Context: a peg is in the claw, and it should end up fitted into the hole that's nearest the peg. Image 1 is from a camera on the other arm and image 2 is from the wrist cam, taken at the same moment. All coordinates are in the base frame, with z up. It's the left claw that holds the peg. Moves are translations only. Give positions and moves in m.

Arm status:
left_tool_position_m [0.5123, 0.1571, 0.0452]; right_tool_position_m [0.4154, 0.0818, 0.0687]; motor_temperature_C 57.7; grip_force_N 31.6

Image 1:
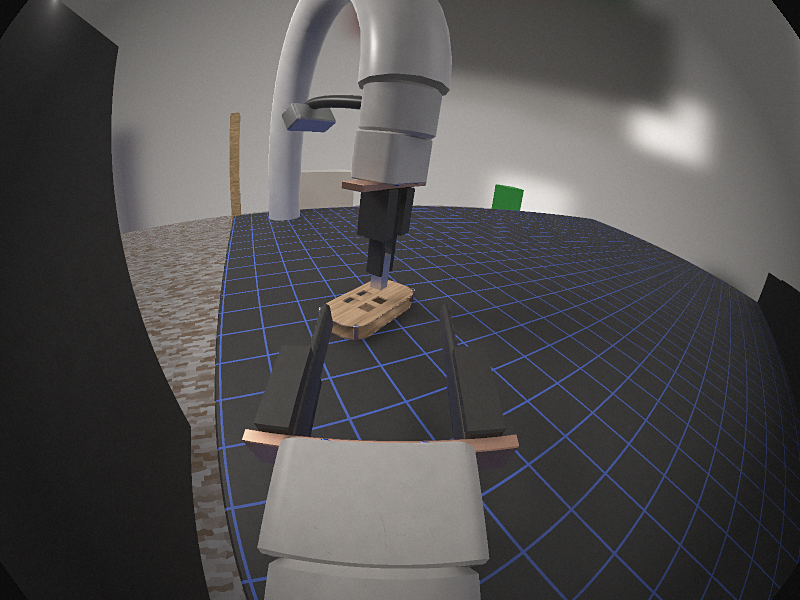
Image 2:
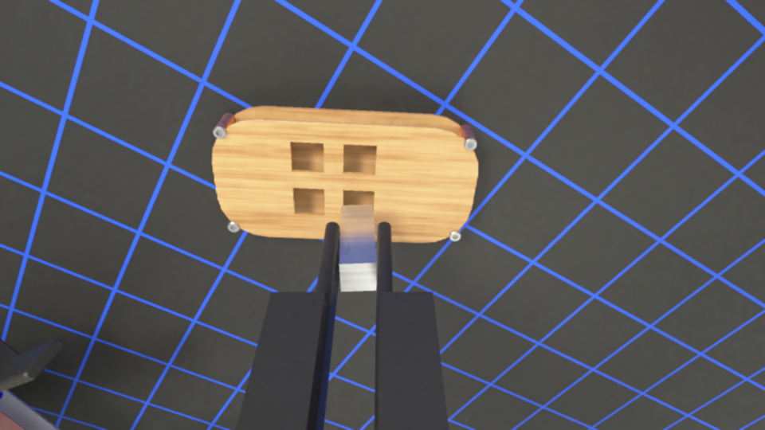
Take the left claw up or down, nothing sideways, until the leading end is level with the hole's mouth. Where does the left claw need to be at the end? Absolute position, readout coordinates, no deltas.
[0.5123, 0.1571, 0.0311]
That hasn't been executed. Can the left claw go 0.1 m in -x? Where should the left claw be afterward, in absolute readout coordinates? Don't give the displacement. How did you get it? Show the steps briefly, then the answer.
Now at [0.5123, 0.1571, 0.0452]
Move by [-0.1000, 0.0000, 0.0000]
x: 0.5123 - 0.1000 = 0.4123
y: 0.1571 + 0.0000 = 0.1571
z: 0.0452 + 0.0000 = 0.0452
Final answer: [0.4123, 0.1571, 0.0452]
